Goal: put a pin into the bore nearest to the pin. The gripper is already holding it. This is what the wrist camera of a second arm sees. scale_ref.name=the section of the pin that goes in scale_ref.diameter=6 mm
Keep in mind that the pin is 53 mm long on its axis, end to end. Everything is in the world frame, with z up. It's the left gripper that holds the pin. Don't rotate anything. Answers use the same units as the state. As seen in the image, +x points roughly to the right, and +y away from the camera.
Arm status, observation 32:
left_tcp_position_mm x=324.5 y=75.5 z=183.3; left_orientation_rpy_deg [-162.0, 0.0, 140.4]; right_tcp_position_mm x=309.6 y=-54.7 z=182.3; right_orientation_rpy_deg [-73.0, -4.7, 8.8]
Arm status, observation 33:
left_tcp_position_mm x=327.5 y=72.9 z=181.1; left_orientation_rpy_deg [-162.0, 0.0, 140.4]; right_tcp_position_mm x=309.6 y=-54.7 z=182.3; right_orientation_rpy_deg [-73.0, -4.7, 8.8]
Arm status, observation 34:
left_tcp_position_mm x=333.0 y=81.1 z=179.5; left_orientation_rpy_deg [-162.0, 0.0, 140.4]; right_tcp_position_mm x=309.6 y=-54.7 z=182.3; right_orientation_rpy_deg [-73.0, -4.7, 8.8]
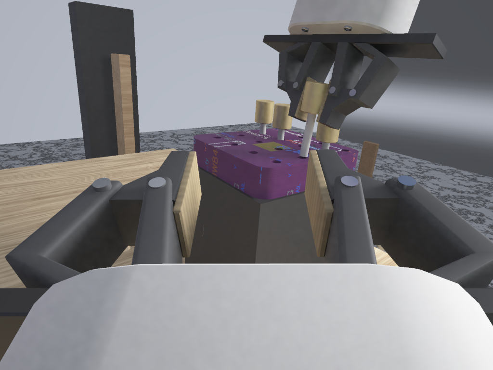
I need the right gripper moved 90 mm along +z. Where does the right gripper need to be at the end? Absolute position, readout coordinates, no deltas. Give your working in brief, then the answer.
Now at x=309.6 y=-54.7 z=182.3
Move by x=0.0 y=0.0 z=90.0
x: 309.6 + 0.0 = 309.6
y: -54.7 + 0.0 = -54.7
z: 182.3 + 90.0 = 272.3
=> x=309.6 y=-54.7 z=272.3
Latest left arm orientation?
[-162.0, 0.0, 140.4]
